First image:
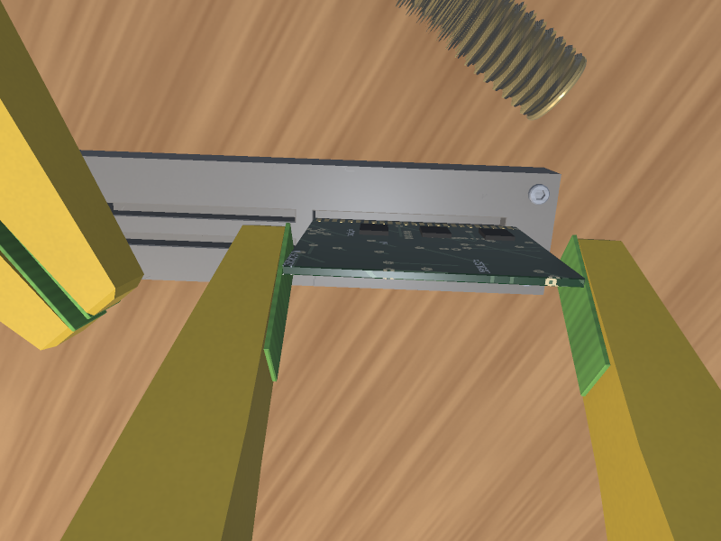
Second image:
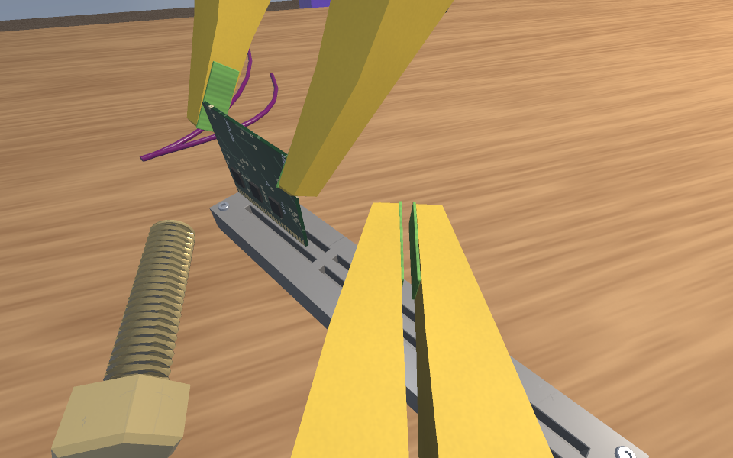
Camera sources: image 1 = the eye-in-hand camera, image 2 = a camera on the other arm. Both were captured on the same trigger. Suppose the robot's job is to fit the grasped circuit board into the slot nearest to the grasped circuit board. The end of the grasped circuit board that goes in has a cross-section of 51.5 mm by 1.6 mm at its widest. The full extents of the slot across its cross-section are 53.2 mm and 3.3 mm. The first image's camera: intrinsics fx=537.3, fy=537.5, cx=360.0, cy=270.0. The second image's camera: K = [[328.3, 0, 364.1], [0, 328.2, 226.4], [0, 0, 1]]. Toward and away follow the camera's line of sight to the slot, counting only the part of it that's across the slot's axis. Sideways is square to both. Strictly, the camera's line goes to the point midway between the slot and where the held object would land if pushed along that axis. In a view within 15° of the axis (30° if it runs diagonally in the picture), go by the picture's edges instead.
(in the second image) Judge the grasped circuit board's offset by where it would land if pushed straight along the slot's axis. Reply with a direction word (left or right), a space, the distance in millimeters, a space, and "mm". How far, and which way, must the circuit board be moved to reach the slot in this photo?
right 1 mm
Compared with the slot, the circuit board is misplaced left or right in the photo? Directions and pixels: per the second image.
Left
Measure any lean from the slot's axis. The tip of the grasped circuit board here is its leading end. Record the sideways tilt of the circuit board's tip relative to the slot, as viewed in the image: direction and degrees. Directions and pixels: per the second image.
Right, 2°
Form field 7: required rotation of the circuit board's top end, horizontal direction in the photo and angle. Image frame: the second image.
Right, 2°
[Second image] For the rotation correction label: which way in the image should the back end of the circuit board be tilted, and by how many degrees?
Right, 2°
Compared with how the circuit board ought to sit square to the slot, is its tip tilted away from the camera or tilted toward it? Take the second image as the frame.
Away from the camera
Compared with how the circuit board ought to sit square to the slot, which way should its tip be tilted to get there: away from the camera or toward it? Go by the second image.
Toward it
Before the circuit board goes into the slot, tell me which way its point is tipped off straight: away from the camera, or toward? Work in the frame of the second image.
Away
